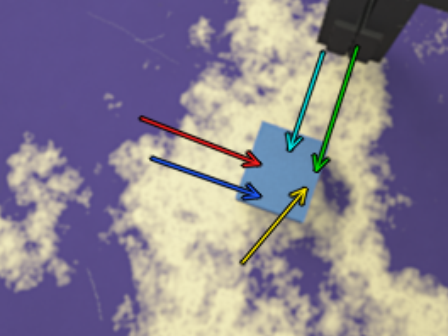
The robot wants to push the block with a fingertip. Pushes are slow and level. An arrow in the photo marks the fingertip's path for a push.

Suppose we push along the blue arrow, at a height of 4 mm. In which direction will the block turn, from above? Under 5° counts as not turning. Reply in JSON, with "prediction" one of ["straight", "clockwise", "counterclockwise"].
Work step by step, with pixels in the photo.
The push goes from (151, 158) to (258, 196).
In the photo, it goes mostly right.
The center of mass is at (281, 172).
The push's line passes below the center of mass.
Pushing right, below the center of mass, turns it counterclockwise.
Answer: {"prediction": "counterclockwise"}
